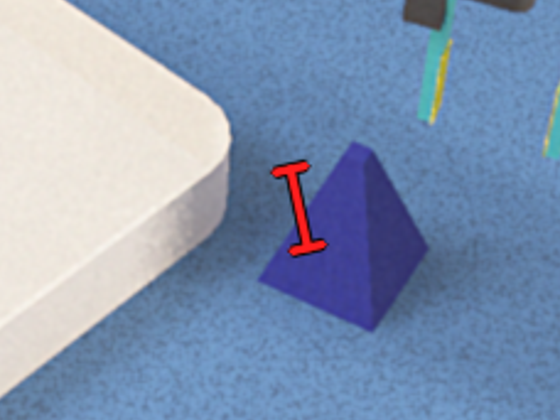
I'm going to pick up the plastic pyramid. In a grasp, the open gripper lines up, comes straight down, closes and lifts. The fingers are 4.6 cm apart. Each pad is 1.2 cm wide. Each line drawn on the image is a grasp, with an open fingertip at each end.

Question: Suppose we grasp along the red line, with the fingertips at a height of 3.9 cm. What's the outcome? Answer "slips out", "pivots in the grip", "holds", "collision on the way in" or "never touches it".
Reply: slips out
